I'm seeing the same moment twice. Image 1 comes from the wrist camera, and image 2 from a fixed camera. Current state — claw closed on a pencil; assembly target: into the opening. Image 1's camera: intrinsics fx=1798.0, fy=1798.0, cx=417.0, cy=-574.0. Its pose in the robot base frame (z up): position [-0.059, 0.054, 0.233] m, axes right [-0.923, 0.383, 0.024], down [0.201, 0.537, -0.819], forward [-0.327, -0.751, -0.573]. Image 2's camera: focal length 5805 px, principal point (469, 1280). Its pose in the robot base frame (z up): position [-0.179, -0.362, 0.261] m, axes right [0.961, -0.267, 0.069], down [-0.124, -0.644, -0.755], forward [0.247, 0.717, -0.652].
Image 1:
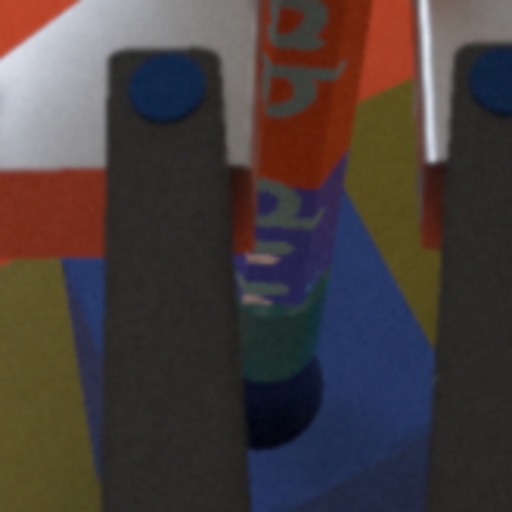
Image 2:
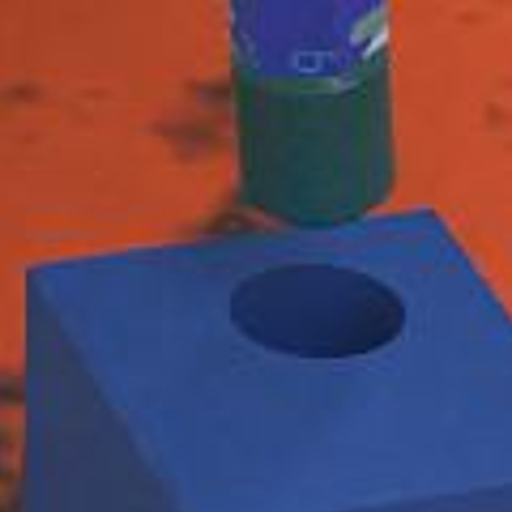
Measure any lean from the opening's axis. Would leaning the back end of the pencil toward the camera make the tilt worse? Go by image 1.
No
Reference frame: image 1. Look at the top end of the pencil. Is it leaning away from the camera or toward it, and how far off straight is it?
Away from the camera, 4 degrees
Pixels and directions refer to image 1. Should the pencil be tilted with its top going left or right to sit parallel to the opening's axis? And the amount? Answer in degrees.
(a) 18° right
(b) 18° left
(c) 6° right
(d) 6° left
d
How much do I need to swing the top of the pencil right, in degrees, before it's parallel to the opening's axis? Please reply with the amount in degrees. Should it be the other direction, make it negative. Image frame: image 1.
-6
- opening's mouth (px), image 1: (262, 387)
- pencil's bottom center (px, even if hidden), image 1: (264, 335)
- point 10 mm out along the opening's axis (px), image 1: (260, 333)
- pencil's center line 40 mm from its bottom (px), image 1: (302, 52)
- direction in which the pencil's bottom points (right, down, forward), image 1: [-0.12, 0.86, 0.50]
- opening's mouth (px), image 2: (317, 310)
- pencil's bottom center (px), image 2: (318, 191)
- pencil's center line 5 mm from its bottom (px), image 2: (314, 127)
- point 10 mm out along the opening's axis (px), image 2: (325, 181)
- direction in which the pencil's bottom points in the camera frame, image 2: [0.04, 0.71, 0.70]
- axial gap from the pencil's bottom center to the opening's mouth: 9.3 mm
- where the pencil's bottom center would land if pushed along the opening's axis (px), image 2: (311, 311)
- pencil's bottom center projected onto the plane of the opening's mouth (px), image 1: (266, 385)
